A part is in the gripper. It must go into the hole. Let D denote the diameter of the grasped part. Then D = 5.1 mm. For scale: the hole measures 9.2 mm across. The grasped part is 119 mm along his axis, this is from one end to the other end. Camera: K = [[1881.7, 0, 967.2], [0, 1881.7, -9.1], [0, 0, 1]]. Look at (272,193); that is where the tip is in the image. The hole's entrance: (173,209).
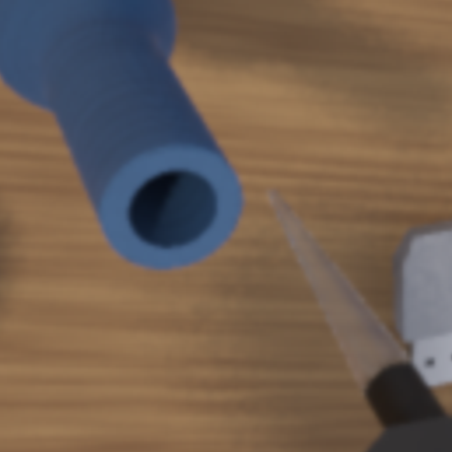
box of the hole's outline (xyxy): [128, 170, 217, 247]
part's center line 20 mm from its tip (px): (319,268)
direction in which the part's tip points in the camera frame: [-0.53, -0.29, 0.80]
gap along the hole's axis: 6 mm
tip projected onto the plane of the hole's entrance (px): (258,171)
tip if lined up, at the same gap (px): (185,232)

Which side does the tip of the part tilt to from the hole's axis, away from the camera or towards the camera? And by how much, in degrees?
0°
